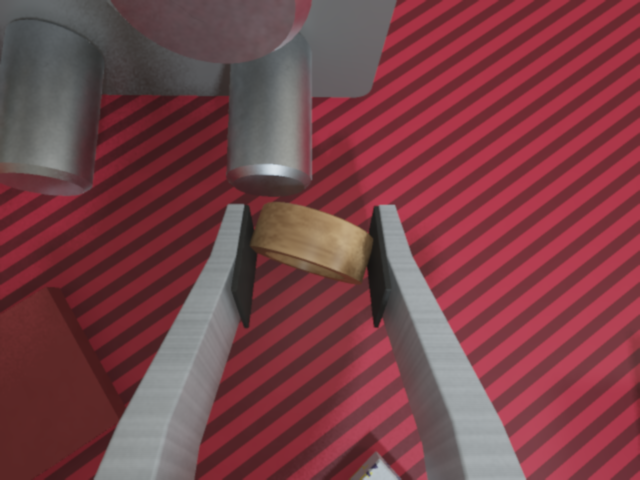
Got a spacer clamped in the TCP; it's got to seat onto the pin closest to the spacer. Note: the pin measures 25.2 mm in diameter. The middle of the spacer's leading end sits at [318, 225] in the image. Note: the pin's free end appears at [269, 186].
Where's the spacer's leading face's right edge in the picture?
[372, 243]
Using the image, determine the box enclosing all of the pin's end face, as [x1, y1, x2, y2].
[233, 174, 304, 196]
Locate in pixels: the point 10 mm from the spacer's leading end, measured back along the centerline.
[308, 254]
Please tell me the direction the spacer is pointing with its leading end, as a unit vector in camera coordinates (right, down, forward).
[0.31, -0.94, 0.16]
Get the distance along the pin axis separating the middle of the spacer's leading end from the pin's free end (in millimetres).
9.9 mm
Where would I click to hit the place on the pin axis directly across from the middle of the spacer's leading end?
[268, 218]
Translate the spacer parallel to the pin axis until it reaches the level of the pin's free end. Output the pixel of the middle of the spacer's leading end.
[318, 195]
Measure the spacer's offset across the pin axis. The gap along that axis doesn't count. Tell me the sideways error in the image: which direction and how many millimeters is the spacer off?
Right, 15.2 mm
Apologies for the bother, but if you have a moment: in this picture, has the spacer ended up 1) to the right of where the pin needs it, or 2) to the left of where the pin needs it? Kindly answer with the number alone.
1
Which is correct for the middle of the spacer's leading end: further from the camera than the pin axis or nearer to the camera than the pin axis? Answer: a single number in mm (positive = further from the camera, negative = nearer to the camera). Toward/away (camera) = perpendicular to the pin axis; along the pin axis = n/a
8.2
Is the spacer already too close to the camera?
No
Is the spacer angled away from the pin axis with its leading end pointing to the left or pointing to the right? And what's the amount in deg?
right, 18°
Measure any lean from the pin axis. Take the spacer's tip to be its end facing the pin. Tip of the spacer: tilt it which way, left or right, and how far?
18° to the left
